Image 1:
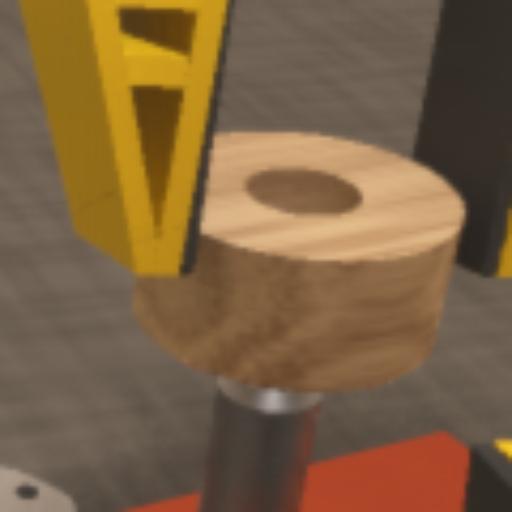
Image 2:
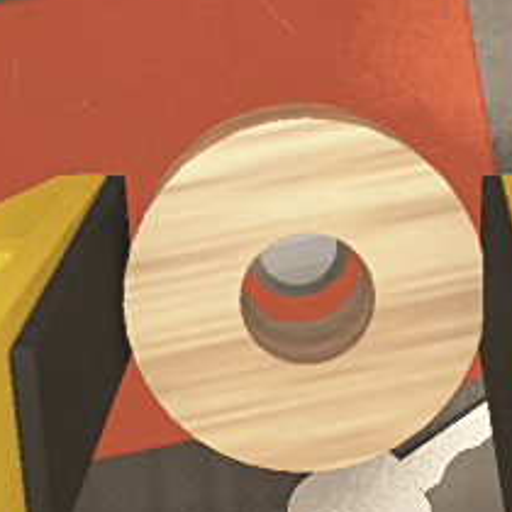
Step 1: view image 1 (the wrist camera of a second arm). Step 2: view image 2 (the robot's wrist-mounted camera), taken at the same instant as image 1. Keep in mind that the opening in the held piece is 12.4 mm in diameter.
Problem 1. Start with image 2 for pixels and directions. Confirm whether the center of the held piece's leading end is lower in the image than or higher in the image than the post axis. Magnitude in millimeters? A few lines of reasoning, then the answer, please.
Leading end at [300, 263], post at [297, 246]
Gap along the axis ≈ 6.9 mm
Pushed straight on, it lands at [297, 249]
Its miss has a component of 2.2 px down in the image
Scale that way ≈ 9.11 px/mm
Offset = 2.2 / 9.11 = 0.2 mm
=> 0.2 mm lower
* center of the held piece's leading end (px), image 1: [281, 317]
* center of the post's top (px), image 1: [272, 372]
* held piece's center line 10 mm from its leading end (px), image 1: [295, 235]
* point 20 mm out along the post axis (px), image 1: [300, 209]
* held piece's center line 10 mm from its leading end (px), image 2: [304, 286]
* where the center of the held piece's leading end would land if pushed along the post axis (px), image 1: [271, 371]
